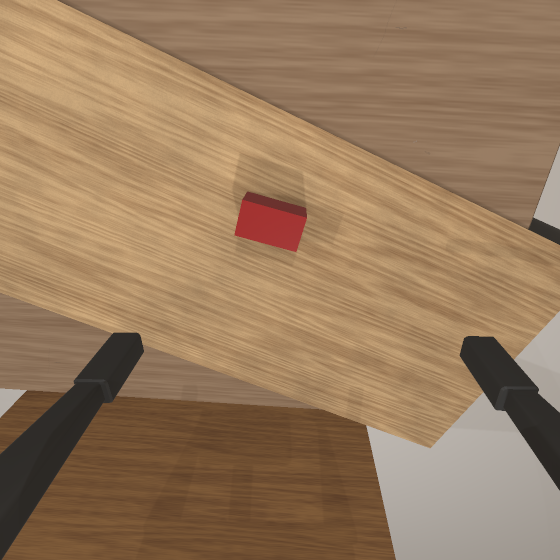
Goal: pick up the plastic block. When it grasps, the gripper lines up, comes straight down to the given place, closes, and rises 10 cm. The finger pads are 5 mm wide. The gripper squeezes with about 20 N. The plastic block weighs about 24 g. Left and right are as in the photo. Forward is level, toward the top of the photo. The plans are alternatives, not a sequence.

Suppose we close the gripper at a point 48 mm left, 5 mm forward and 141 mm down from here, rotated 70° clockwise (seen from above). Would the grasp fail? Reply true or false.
true

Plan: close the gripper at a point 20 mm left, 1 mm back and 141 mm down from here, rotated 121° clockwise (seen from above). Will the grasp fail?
No.

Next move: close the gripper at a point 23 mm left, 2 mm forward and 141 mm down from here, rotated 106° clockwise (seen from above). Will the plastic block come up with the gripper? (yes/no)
yes

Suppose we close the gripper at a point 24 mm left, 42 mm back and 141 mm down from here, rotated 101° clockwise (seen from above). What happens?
A finger hits the plastic block on the way in.

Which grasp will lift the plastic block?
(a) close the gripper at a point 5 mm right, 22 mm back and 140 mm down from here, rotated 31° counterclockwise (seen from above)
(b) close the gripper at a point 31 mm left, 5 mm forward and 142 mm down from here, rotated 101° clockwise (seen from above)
(b)

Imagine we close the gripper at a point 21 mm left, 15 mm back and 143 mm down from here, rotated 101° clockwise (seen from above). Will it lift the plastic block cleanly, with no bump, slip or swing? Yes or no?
Yes

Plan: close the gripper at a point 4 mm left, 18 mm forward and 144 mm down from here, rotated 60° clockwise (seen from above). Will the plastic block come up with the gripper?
No.

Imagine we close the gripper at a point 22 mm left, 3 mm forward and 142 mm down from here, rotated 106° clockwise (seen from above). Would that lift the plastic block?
Yes
